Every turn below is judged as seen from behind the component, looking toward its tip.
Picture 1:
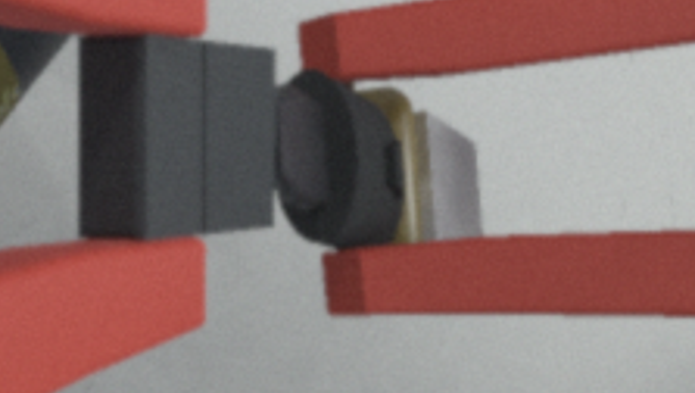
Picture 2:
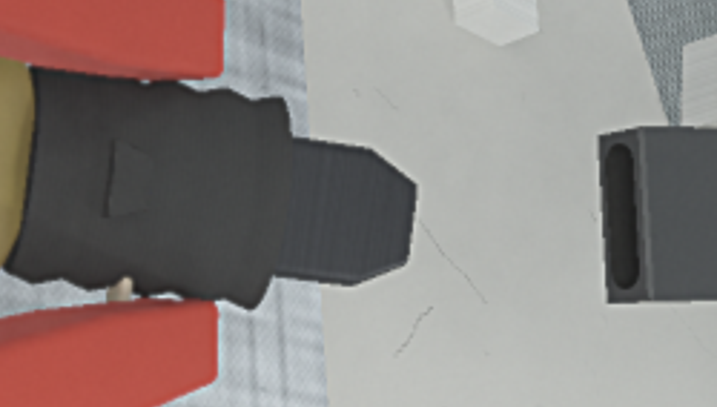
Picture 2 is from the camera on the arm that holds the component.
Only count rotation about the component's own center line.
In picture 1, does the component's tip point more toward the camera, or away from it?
toward
